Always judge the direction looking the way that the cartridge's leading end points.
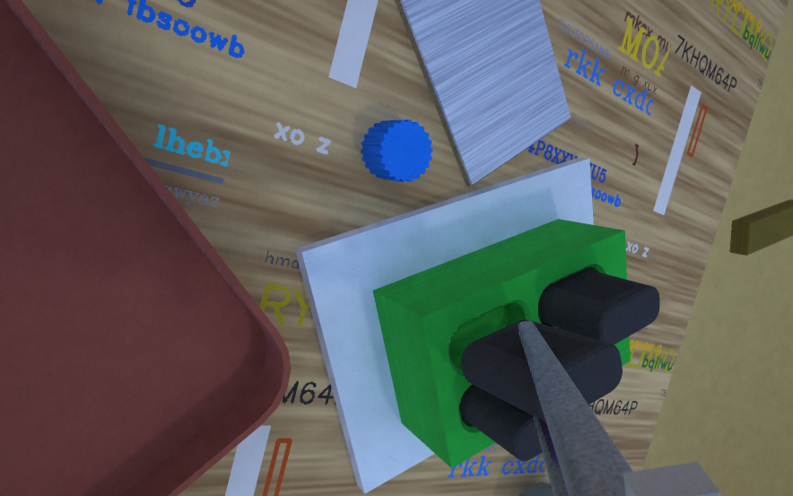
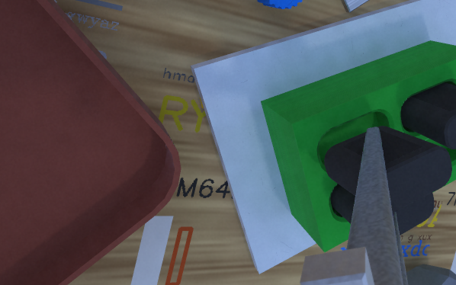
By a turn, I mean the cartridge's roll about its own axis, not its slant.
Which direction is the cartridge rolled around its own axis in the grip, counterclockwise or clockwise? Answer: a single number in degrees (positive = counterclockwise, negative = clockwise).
0.0
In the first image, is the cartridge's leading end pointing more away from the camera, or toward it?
Away
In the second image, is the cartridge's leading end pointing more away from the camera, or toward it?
Away
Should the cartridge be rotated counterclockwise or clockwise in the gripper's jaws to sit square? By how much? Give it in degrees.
0.0 degrees
